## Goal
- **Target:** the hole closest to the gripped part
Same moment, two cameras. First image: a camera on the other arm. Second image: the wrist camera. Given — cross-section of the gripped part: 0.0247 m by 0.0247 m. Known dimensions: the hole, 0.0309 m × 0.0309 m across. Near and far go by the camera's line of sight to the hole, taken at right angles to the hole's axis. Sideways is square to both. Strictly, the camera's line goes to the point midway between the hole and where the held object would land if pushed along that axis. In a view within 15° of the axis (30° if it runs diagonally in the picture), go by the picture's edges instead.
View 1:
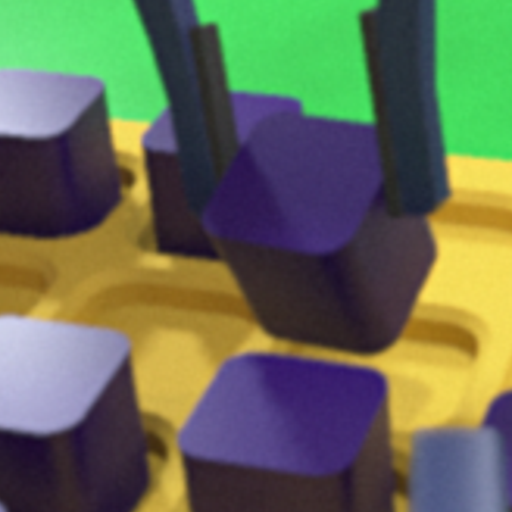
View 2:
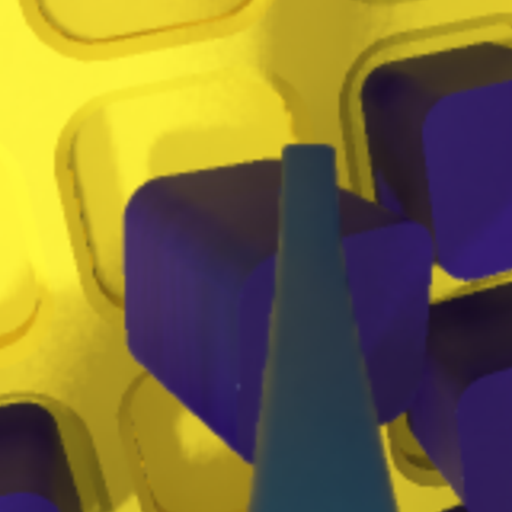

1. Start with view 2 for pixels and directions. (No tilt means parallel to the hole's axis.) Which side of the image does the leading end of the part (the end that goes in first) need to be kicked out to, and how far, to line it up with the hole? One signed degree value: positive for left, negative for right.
-17.9°

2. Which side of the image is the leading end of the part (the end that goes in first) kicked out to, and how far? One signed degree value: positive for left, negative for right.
17.9°

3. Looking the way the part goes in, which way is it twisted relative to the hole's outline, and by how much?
Clockwise, 9.8°

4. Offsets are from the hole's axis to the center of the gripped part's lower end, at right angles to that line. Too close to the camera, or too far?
Too far.

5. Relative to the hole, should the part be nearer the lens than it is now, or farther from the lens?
Nearer

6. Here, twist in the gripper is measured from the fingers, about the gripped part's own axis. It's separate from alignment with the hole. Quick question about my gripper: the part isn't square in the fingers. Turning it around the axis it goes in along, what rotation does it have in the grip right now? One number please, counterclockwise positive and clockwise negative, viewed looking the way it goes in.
-5.7°

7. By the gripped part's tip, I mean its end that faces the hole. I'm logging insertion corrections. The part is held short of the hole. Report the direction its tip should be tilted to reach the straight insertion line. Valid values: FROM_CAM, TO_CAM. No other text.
FROM_CAM
